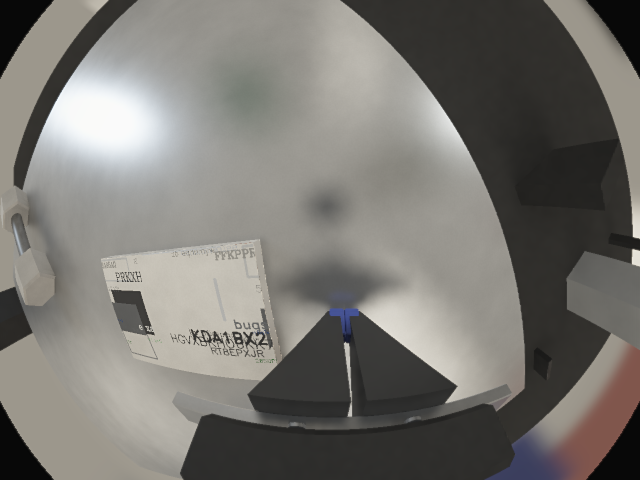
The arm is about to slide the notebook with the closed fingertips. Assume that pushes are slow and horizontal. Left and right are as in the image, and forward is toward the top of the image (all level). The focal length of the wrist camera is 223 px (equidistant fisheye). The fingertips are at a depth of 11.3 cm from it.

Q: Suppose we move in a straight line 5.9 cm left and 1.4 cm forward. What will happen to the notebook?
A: It slides, and turns counterclockwise by about 10° (seen from above).

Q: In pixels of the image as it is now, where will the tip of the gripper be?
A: (233, 285)

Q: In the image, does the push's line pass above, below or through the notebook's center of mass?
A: Above it

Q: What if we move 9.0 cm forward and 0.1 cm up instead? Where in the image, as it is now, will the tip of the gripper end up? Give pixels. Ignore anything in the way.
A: (345, 135)

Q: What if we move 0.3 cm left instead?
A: (338, 313)

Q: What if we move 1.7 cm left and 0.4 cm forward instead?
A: (311, 307)
